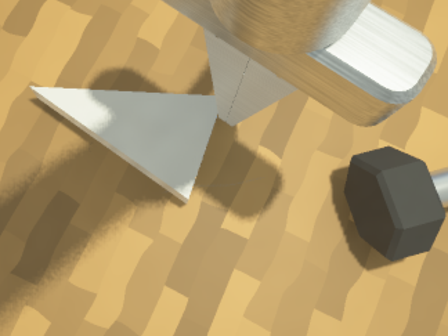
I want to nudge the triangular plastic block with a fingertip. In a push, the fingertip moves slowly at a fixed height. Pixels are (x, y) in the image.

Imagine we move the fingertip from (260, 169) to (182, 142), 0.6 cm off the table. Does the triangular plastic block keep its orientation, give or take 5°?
Yes.
